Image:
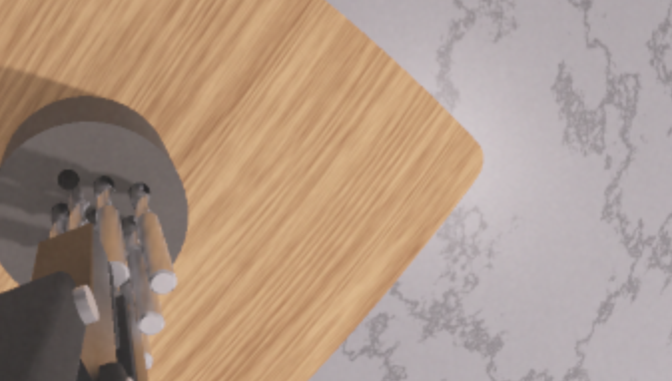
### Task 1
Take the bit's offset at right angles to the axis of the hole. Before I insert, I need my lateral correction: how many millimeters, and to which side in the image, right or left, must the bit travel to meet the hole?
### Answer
3.1 mm, left
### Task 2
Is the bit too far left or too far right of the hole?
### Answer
right
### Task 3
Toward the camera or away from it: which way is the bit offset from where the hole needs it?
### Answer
Away
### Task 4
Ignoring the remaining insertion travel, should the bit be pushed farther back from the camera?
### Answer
No.
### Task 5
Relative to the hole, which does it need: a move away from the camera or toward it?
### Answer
toward
